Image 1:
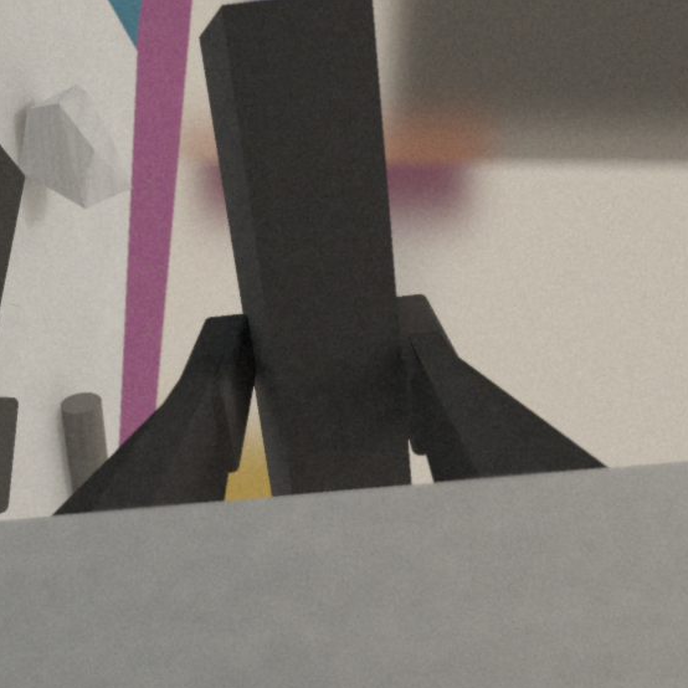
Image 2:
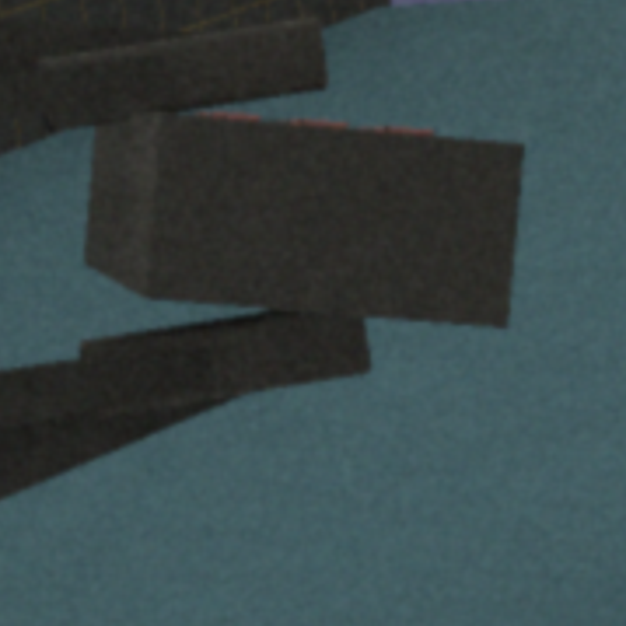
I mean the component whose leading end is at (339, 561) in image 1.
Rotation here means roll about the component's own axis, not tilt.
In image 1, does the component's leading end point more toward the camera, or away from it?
Away
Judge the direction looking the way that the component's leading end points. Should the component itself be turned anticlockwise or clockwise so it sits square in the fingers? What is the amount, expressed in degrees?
Clockwise, 13.7 degrees
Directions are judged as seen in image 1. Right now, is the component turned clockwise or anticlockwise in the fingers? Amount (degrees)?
Anticlockwise, 13.7 degrees
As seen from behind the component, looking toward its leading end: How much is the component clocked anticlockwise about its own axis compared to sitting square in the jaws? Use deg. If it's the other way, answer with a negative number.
13.7
